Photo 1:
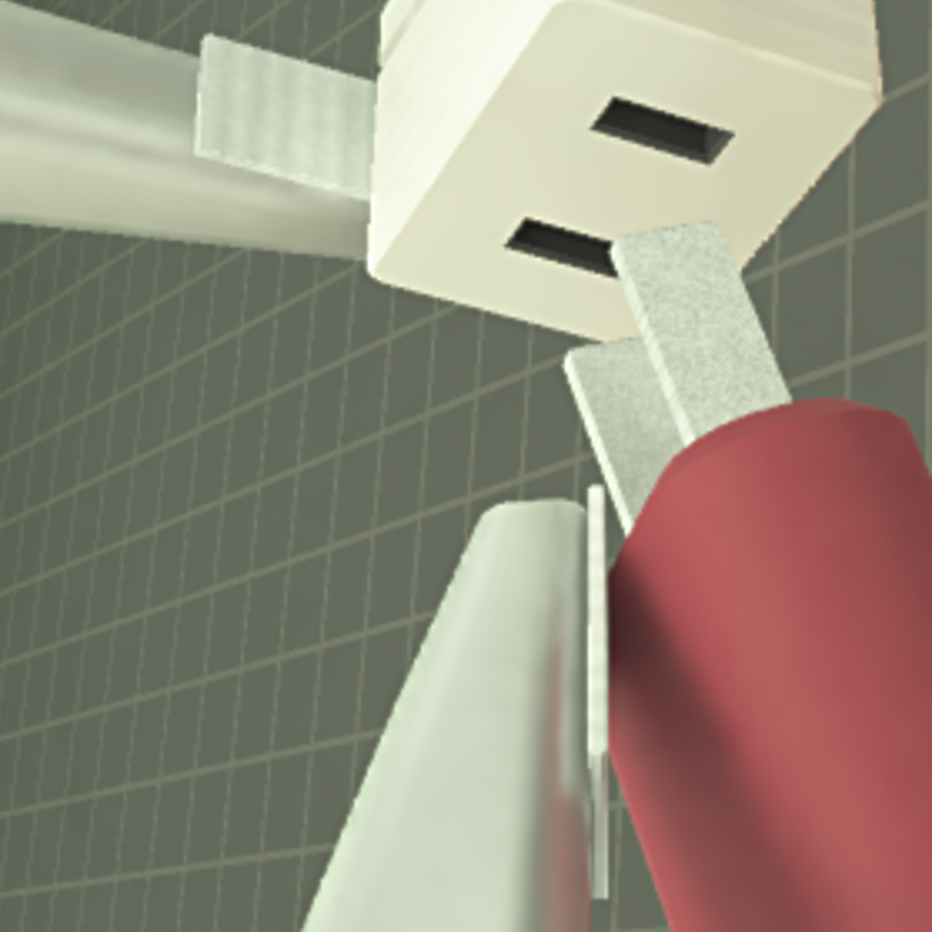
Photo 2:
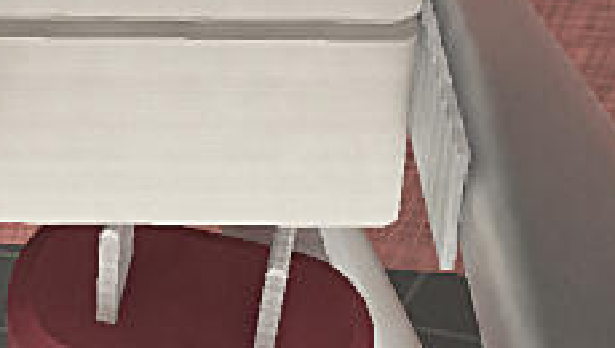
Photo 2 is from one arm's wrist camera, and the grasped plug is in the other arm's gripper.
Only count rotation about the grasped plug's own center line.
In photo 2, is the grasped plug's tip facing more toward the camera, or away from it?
Toward
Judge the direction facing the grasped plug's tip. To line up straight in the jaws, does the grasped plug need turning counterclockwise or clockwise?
Clockwise
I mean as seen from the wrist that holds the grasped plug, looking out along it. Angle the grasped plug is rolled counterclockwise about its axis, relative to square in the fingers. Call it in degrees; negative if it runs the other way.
-14
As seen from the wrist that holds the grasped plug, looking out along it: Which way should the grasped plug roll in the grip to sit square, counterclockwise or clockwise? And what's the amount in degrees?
14° counterclockwise
